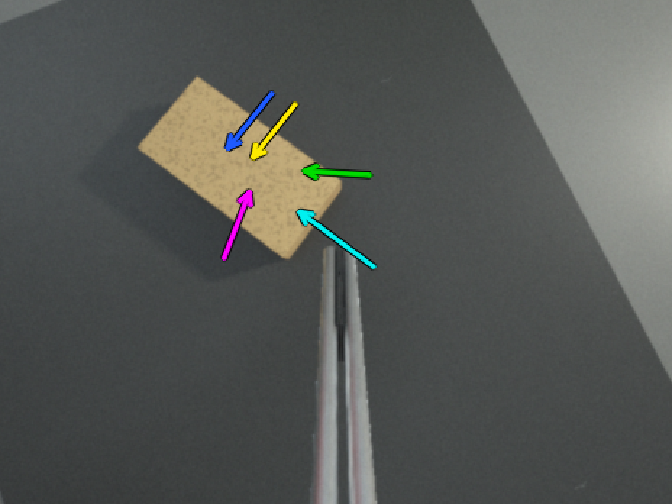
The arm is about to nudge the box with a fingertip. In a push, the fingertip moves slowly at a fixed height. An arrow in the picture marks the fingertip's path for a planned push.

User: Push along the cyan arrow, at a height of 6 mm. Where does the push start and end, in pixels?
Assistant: From (373, 266) to (299, 212)

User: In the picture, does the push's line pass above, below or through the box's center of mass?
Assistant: Through it

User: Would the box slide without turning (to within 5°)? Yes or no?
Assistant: Yes
